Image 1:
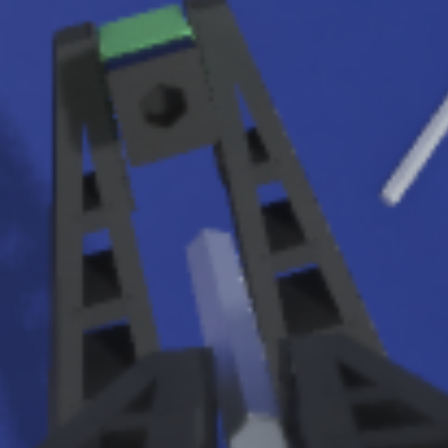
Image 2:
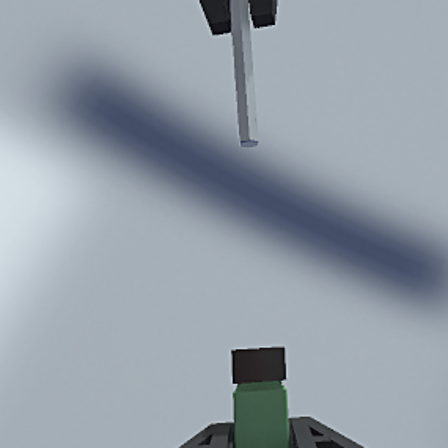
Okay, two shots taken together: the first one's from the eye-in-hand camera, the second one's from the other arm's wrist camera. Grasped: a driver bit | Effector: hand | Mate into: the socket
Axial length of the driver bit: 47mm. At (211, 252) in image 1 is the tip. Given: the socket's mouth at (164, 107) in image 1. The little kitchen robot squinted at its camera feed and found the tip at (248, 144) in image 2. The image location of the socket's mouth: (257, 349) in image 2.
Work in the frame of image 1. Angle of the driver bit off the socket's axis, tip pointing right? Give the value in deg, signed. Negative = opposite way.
1
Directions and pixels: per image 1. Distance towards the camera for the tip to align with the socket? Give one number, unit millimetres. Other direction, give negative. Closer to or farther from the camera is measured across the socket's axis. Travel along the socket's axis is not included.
2.0
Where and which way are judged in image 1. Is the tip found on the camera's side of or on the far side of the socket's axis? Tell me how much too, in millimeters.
2.0 mm to the far side
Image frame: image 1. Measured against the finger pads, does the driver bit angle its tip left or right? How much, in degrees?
4° left
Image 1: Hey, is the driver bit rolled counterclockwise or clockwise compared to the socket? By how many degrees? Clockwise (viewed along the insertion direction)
4° counterclockwise
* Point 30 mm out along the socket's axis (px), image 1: (186, 175)
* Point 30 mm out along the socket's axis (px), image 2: (252, 226)
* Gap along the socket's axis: 50.5 mm
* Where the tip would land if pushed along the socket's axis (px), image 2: (257, 349)
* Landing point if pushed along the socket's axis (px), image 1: (168, 122)
